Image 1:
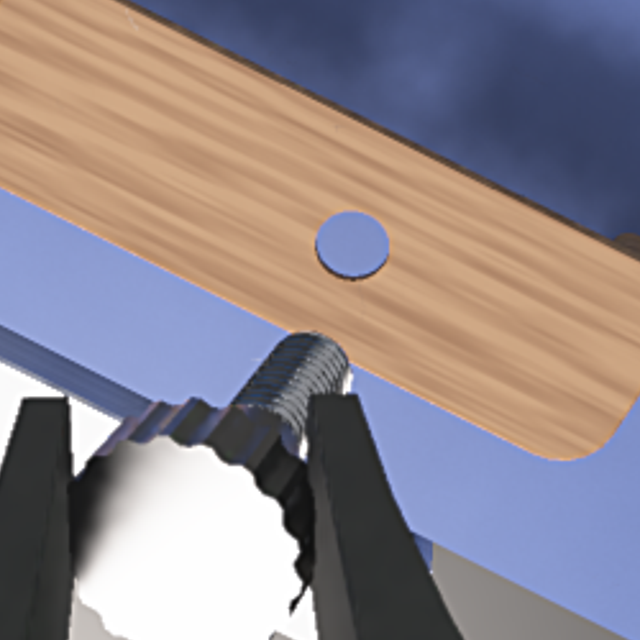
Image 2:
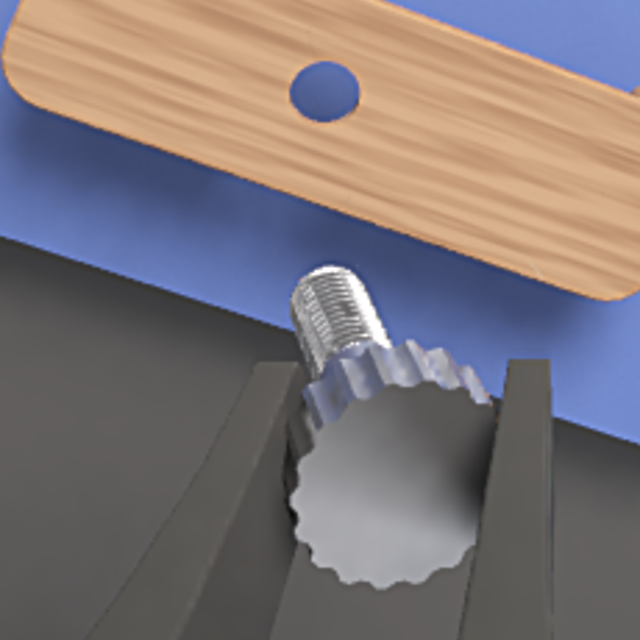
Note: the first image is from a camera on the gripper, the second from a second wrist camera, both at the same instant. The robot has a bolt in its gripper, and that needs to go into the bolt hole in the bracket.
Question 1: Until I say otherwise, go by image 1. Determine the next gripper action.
Swing the bolt's rear end 11 degrees right and 2 degrees closer to the camera, pivoting on its tip. Move the bolt 1.2 mm right and 4.6 mm farther from the camera. Then slide it straight in.
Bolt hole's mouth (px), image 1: (352, 246)
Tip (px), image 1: (311, 368)
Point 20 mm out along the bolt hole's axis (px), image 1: (337, 310)
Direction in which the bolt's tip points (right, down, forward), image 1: [0.38, -0.35, 0.86]
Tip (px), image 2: (327, 301)
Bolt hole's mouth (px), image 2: (324, 94)
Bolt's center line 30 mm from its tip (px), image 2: (392, 454)
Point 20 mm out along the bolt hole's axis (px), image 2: (323, 157)
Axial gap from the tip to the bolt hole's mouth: 45.8 mm
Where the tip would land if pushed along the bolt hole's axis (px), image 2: (329, 129)
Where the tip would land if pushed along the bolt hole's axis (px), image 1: (350, 208)
